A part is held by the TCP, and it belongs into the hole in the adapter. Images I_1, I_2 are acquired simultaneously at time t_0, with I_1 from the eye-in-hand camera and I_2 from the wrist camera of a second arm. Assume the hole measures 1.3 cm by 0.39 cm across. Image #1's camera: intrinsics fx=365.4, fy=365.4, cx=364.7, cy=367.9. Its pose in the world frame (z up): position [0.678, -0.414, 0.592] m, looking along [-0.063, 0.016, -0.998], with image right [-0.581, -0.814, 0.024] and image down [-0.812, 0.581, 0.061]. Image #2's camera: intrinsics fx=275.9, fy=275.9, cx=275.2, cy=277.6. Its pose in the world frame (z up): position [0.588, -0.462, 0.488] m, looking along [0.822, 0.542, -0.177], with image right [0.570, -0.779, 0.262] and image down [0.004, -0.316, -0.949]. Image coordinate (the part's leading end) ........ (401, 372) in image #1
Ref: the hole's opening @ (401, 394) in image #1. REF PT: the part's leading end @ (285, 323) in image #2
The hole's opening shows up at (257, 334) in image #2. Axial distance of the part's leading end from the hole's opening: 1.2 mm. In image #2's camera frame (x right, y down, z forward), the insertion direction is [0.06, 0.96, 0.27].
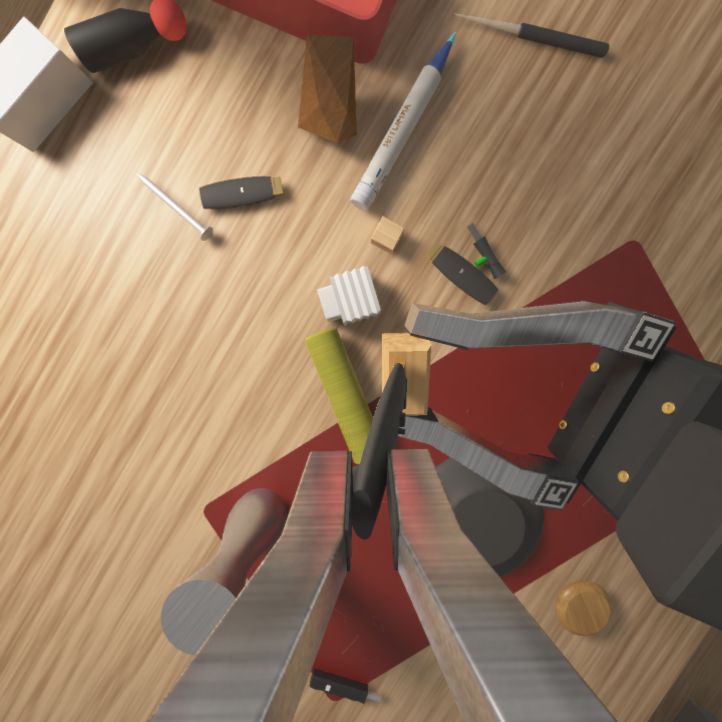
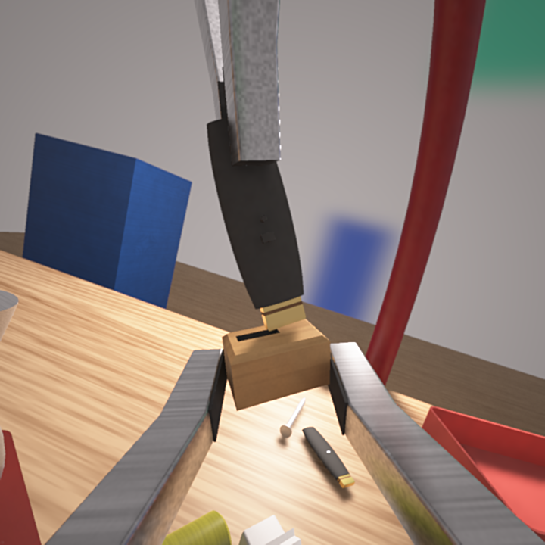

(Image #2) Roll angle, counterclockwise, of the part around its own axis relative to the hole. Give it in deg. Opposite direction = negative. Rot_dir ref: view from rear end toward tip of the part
0
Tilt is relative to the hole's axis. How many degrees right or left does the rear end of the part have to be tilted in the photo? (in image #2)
10° right.
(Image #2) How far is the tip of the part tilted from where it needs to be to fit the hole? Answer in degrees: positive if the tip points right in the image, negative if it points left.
+10°
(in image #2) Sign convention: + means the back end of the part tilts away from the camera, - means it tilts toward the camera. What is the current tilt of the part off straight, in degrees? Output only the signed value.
+11
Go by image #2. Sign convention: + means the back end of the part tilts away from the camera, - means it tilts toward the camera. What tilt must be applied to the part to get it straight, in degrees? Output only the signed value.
-11
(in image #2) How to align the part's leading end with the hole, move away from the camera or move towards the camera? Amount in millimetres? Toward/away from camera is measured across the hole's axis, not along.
towards, 3.1 mm
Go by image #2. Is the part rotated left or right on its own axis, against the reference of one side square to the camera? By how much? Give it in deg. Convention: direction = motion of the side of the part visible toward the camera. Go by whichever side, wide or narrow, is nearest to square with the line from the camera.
right, 16°
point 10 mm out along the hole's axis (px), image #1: (404, 407)
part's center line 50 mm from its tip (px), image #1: (373, 473)
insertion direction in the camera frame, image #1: [-0.01, -0.39, 0.92]
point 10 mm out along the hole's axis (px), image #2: (255, 303)
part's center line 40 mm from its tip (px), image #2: (253, 197)
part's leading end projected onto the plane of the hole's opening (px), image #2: (286, 327)
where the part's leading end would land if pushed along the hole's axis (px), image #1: (400, 371)
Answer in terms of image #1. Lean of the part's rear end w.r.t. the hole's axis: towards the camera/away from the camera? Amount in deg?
away, 4°
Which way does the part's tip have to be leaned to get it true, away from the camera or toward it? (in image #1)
Away
